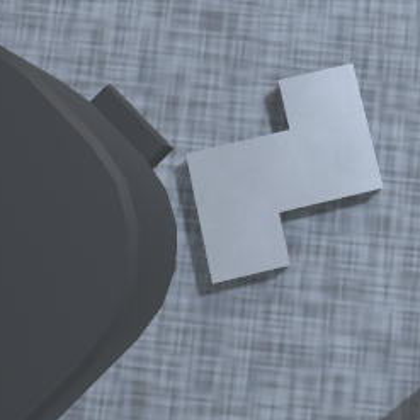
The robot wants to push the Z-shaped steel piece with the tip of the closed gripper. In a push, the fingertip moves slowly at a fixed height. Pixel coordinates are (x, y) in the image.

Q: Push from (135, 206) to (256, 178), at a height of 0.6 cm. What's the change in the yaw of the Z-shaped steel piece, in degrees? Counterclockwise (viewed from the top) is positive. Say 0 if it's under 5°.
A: 0

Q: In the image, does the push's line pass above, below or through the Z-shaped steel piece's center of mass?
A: Through it
